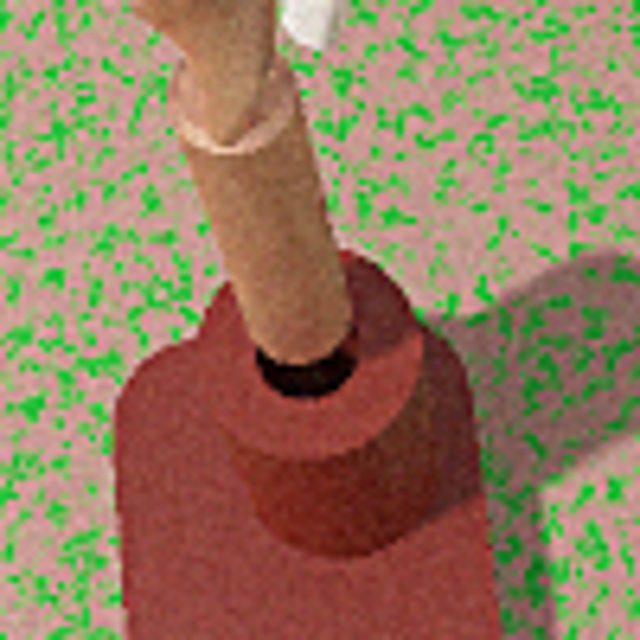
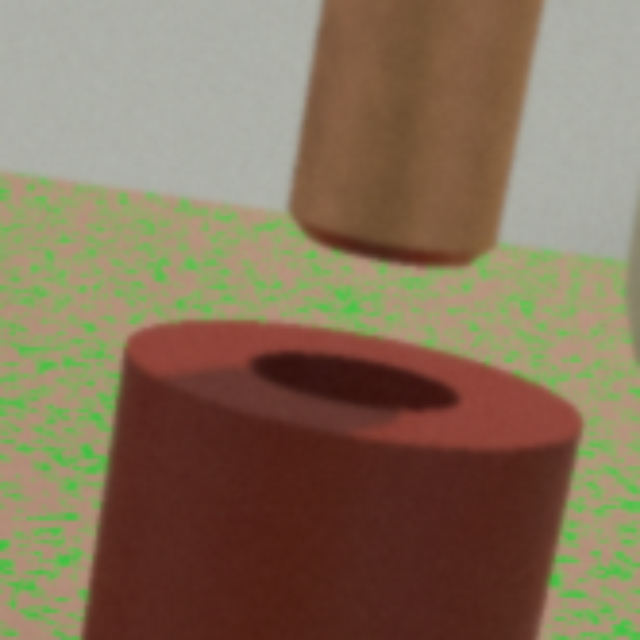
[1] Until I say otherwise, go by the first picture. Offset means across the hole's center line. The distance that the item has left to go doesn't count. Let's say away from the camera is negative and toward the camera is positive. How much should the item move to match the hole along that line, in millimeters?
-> +0.9 mm
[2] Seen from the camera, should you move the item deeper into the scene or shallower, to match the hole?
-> Shallower
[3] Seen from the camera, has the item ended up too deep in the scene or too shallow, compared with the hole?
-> Too deep
